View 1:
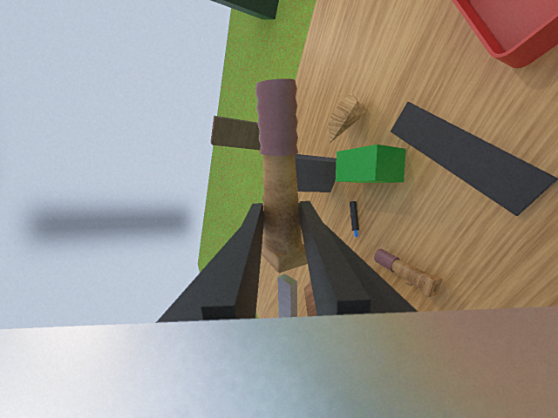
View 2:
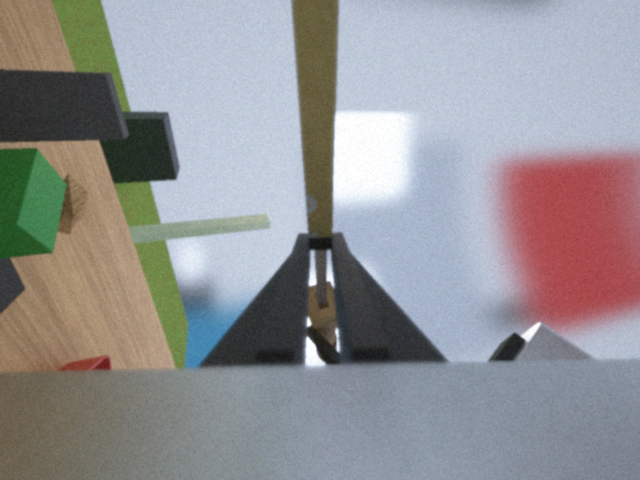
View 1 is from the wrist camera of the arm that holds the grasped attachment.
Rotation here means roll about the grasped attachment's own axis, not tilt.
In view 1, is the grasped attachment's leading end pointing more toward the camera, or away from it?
away

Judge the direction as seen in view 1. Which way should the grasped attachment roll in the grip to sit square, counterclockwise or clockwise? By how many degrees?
clockwise, 26°

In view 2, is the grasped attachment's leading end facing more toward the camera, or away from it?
toward
